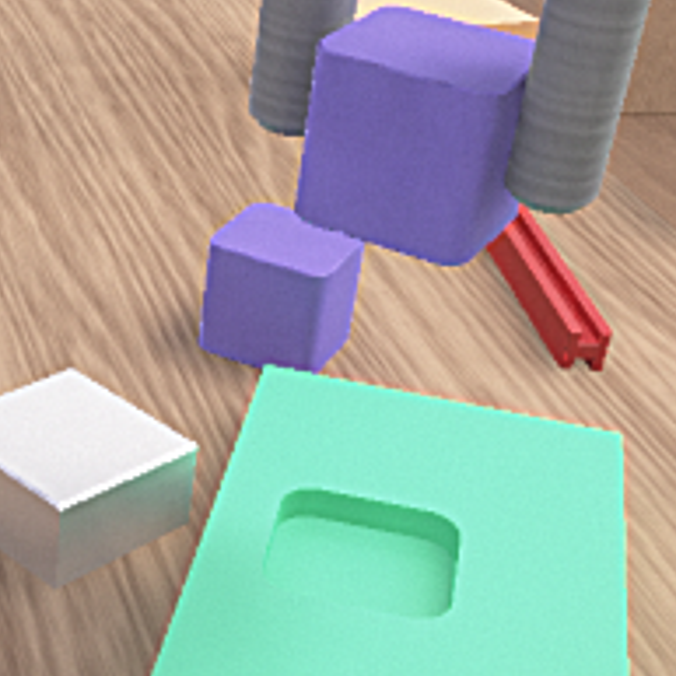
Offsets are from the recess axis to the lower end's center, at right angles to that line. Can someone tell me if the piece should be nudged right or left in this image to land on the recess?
It should be nudged right.

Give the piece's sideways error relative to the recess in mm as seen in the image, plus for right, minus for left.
-3.6 mm

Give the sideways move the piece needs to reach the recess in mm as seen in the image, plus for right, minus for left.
+3.6 mm

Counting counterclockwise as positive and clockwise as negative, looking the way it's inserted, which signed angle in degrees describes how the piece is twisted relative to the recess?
-17°
